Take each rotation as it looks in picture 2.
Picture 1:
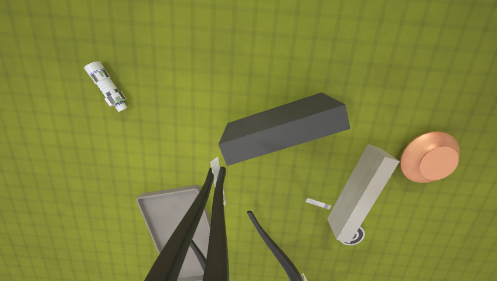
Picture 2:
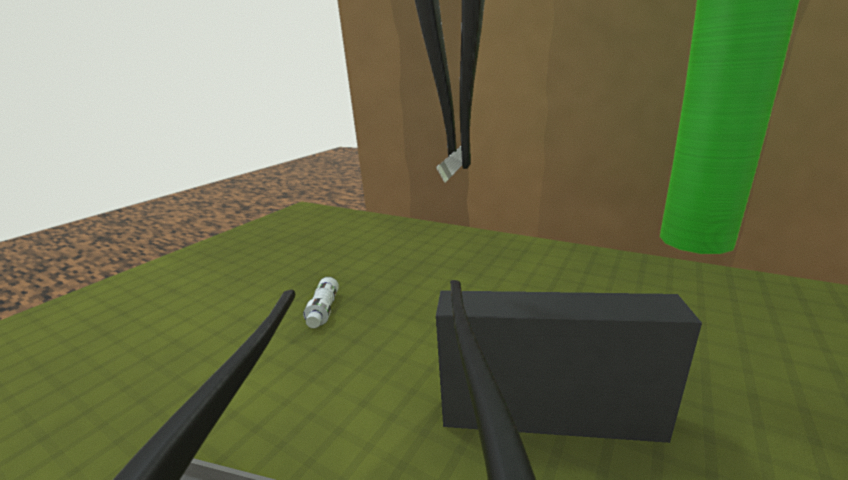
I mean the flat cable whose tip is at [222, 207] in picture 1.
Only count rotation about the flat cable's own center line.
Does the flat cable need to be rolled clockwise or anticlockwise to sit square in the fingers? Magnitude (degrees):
28° clockwise

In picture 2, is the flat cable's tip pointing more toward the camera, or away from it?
toward
